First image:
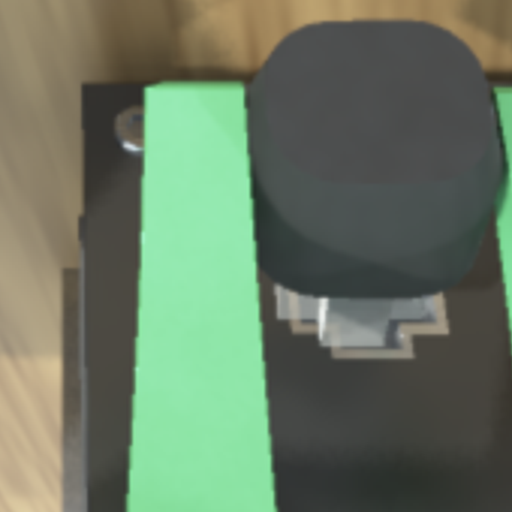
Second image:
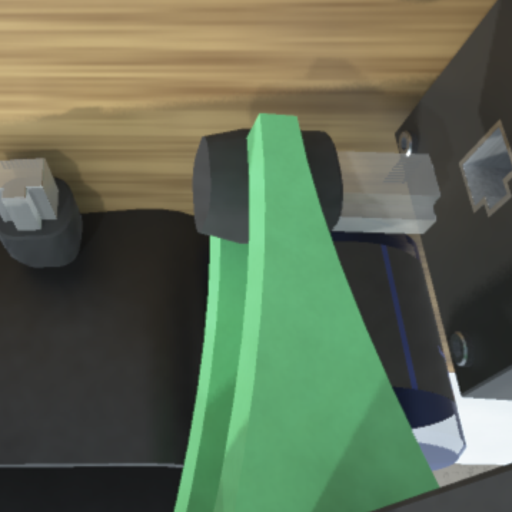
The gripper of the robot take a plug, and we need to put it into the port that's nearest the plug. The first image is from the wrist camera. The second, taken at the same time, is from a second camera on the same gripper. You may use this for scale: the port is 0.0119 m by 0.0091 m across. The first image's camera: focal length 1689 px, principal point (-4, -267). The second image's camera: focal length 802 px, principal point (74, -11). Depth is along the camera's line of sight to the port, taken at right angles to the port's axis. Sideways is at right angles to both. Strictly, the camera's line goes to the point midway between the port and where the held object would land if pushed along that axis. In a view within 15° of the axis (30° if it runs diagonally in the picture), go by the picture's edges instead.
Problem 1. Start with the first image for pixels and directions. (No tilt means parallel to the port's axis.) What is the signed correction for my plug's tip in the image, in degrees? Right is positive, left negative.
-2°

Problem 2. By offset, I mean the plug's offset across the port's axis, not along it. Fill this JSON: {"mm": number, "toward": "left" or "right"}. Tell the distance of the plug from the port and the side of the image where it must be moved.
{"mm": 1.6, "toward": "right"}

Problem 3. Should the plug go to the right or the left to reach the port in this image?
The right

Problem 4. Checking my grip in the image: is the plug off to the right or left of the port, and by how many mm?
Left, 1.6 mm

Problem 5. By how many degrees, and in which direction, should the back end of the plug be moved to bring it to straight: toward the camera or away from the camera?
2°, away from the camera

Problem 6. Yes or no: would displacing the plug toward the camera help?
No

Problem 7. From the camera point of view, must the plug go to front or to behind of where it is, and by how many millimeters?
To behind, 4.3 mm

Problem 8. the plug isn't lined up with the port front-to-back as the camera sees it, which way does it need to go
back, away from the camera
